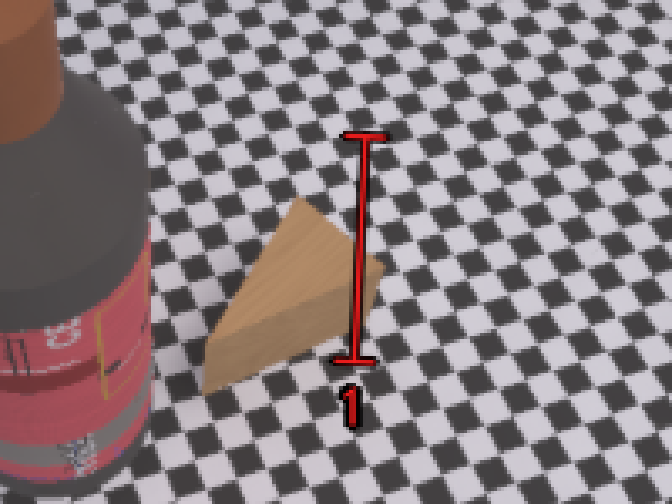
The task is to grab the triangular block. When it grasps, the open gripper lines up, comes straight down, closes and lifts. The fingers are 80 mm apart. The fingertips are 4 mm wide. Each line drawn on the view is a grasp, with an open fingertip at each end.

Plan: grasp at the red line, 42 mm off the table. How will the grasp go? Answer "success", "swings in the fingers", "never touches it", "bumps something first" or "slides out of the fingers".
never touches it
